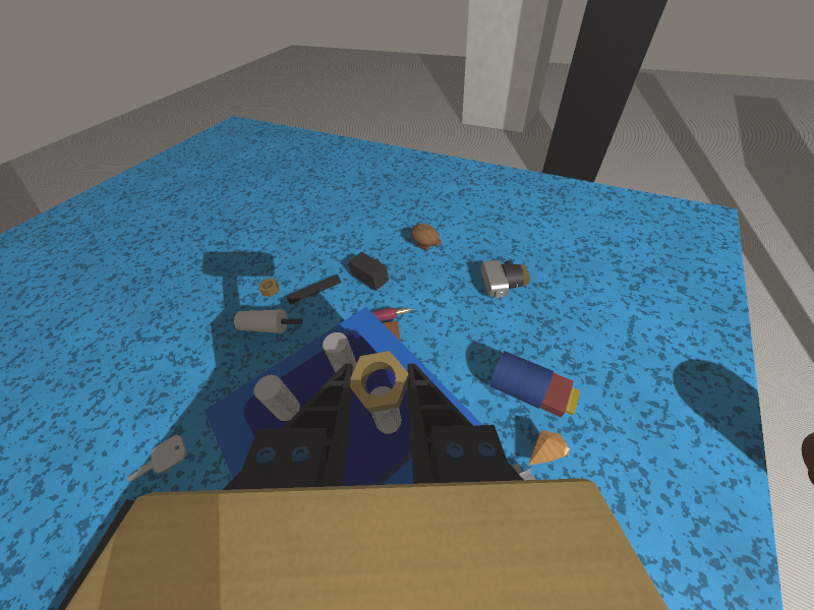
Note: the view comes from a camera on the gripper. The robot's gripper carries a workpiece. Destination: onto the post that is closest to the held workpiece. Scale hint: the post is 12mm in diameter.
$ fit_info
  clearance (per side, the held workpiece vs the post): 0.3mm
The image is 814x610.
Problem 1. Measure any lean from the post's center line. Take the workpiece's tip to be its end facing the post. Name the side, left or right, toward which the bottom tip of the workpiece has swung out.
right

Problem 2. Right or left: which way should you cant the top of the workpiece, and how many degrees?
Right, 3.5 degrees
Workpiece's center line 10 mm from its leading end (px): (378, 378)
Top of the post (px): (381, 399)
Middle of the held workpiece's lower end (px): (381, 384)
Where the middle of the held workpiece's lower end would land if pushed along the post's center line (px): (384, 393)

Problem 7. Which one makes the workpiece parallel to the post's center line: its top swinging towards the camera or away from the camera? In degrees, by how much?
Away, 12.9°

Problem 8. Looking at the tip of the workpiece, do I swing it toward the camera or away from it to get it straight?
Toward
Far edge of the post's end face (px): (378, 386)
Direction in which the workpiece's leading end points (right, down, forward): [0.06, 0.44, 0.90]

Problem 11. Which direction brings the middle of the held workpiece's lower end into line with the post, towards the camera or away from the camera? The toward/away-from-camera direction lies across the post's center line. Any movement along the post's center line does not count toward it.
Towards

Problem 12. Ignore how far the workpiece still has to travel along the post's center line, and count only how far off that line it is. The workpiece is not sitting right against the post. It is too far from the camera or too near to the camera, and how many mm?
Too far from the camera, by 1.9 mm.

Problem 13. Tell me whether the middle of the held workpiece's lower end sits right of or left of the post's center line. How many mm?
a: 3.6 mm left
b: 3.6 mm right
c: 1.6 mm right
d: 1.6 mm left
c

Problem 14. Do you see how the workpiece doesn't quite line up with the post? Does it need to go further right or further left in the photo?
It needs to go further left.
